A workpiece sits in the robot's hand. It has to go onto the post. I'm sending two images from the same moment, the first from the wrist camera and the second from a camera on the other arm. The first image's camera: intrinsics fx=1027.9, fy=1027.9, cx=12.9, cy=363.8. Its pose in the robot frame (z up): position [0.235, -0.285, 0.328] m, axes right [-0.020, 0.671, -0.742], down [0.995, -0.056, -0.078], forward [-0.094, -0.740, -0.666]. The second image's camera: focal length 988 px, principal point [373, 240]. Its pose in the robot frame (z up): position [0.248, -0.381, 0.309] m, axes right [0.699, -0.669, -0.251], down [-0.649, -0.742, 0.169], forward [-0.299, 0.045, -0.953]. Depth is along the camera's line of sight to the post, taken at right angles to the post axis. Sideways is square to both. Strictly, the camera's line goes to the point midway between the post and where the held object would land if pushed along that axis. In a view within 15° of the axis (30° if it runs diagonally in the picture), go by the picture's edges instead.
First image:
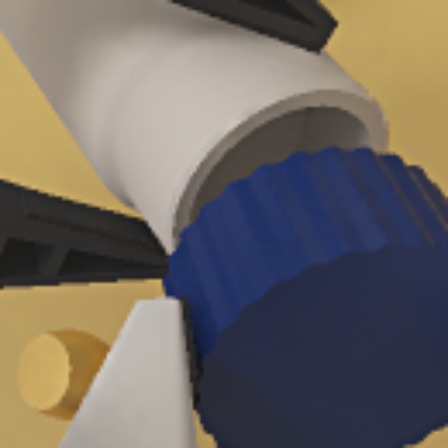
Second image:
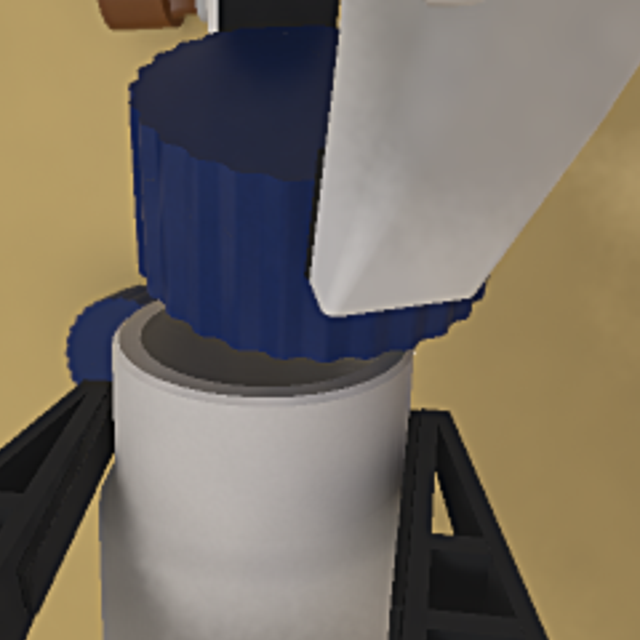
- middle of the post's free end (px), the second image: [265, 332]
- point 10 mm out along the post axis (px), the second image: [267, 260]
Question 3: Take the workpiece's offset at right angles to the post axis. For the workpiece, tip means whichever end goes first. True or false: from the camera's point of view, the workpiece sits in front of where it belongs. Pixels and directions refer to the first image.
False
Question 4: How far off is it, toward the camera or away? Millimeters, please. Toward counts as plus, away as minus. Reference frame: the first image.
-4.3 mm
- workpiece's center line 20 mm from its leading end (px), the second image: [323, 109]
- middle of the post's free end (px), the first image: [280, 194]
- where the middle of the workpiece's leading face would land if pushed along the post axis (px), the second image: [312, 331]
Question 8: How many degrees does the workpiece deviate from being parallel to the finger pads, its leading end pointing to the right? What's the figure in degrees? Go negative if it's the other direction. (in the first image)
-8
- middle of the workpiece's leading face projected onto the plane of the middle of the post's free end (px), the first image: [269, 226]
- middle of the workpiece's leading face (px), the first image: [304, 270]
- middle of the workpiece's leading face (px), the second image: [316, 251]
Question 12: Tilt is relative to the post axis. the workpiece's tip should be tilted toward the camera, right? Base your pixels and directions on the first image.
yes
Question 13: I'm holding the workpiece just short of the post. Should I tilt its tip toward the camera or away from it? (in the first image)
Toward the camera.
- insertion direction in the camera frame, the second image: [-0.05, 0.95, 0.30]
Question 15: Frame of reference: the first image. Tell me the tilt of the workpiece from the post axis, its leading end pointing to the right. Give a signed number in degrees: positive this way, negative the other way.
9
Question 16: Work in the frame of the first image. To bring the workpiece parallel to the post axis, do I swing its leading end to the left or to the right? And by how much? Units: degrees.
left, 9°
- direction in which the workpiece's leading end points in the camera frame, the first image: [-0.10, -0.70, 0.71]
